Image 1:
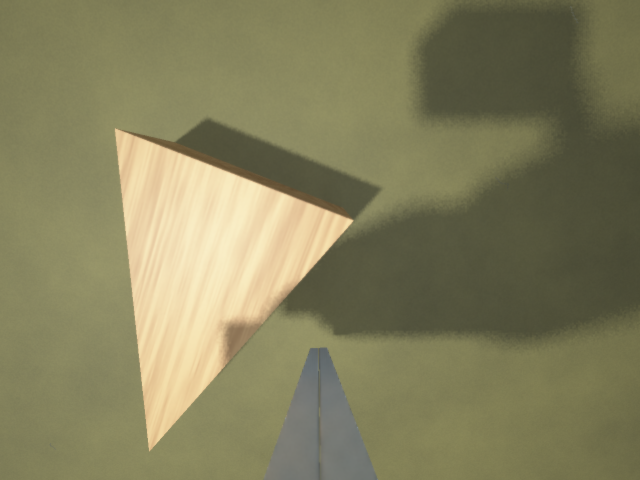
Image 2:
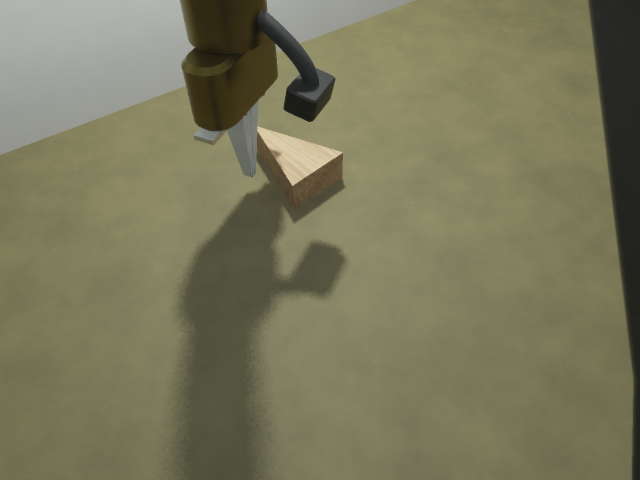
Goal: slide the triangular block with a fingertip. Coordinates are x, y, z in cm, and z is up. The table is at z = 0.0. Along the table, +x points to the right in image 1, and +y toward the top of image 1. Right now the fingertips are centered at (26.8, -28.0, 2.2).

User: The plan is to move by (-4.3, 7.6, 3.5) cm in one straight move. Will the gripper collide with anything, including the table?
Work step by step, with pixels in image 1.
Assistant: Path of the gripper's tip: (318, 359) to (124, 146)
Height above the table: 2.2 cm to 5.7 cm
After 2.5 cm, a finger hits the triangular block at (241, 351).
Answer: Yes.

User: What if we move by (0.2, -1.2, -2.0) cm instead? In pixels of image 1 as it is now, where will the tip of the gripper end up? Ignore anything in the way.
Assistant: (322, 356)

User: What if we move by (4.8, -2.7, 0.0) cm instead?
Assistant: (437, 416)

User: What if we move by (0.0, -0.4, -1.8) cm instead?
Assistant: (318, 343)

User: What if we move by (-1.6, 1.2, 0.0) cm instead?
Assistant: (276, 332)

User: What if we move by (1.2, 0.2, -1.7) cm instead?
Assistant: (345, 331)

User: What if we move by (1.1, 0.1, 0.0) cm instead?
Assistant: (348, 357)

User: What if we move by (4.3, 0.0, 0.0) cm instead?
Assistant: (429, 358)
